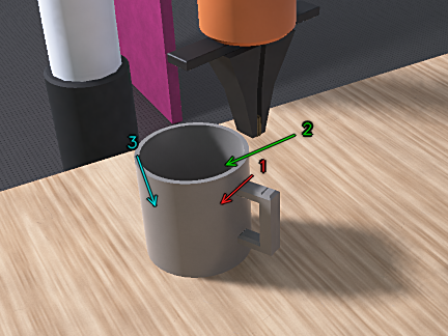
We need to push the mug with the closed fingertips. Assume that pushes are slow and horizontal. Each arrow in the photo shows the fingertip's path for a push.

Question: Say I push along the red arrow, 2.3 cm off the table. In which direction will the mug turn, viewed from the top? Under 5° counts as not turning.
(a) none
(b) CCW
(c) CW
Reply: a
